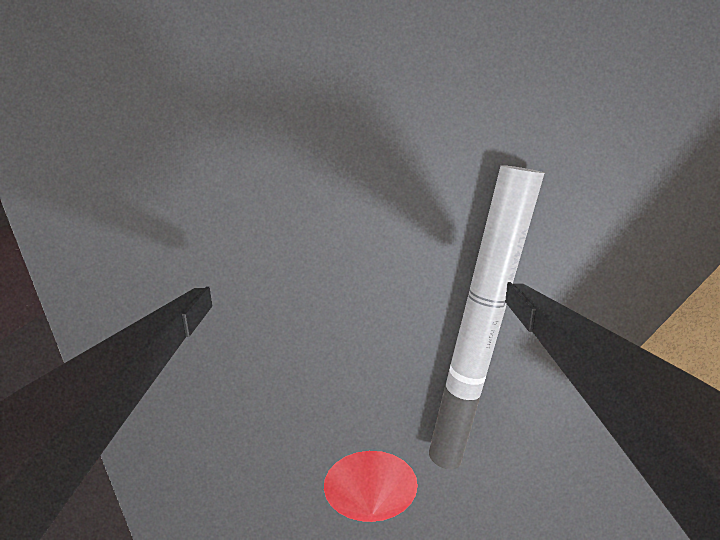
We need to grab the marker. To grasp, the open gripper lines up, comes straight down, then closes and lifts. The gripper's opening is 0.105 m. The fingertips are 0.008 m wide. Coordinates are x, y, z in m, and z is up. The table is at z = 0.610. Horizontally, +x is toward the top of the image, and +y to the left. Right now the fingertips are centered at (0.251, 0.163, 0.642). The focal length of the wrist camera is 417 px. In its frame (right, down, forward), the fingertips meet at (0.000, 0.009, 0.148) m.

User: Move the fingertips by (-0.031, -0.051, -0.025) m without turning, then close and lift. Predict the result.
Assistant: It's held firmly, and lifts cleanly.

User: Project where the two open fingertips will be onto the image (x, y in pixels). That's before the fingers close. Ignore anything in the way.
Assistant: (354, 337) and (593, 333)

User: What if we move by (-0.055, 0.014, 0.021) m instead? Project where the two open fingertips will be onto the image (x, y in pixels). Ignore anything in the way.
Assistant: (172, 462) and (468, 457)

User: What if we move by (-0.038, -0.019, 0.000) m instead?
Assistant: (273, 385) and (544, 380)

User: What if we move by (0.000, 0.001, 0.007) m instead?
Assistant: (201, 304) and (509, 299)

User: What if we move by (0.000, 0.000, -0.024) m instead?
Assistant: (229, 272) and (485, 269)
